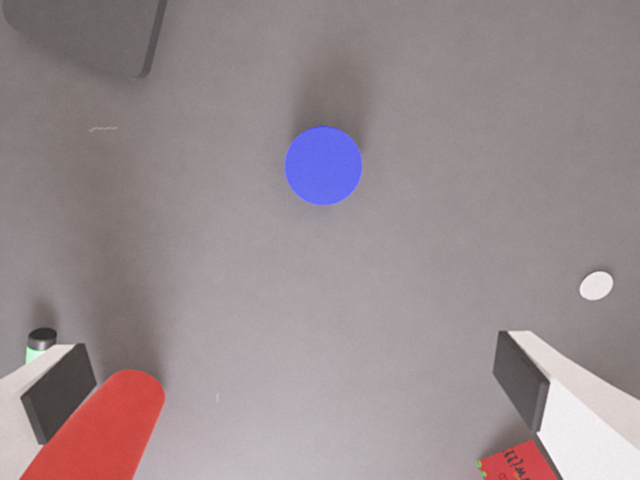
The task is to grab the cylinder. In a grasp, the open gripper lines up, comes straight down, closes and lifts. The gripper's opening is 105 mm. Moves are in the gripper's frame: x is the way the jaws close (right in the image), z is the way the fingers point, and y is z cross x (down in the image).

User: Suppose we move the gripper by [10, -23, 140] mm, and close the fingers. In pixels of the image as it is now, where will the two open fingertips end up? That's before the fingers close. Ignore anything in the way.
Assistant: [238, 181] and [410, 175]

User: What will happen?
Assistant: It's held firmly, and lifts cleanly.

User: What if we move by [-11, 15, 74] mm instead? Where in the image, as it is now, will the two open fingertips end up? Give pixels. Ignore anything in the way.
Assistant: [172, 288] and [394, 280]

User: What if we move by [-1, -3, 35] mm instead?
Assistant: [147, 290] and [445, 281]

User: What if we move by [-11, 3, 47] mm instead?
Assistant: [140, 291] and [409, 282]

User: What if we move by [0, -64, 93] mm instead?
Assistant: [182, 109] and [416, 100]
